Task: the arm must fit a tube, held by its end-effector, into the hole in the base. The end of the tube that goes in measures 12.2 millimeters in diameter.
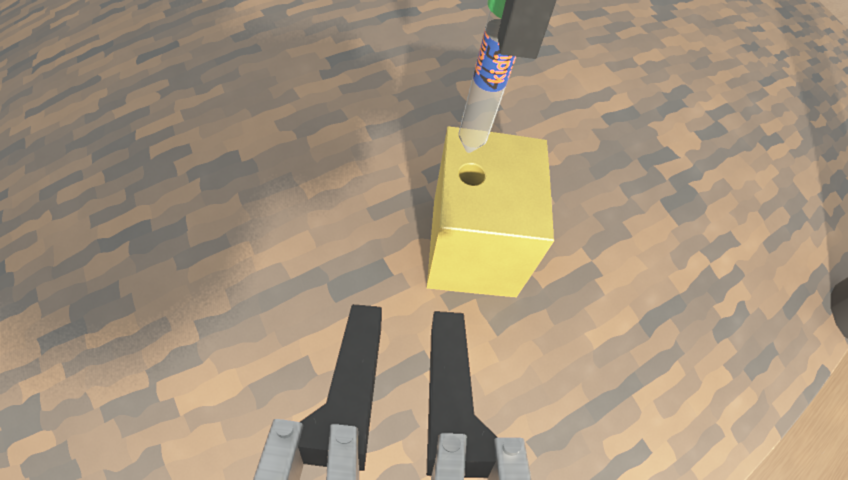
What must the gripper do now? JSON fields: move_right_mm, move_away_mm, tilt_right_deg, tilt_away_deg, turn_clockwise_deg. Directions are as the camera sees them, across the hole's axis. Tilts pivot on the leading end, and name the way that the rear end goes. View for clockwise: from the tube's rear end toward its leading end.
{"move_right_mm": 4.3, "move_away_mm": 7.3, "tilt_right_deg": -2, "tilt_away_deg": 5, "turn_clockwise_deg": 0}

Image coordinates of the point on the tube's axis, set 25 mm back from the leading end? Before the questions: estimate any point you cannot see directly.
(479, 115)

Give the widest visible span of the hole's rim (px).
27 px

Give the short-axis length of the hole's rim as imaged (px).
21 px

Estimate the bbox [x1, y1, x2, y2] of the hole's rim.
[459, 163, 485, 185]

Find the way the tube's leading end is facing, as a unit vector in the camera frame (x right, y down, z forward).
[-0.08, 0.38, 0.92]

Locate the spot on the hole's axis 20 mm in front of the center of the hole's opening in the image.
(479, 148)

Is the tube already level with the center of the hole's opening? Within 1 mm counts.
No

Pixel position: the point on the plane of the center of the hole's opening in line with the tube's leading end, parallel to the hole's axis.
(460, 183)

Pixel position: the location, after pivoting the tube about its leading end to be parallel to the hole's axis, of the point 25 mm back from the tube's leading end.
(478, 110)

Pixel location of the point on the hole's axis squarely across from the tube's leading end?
(481, 140)
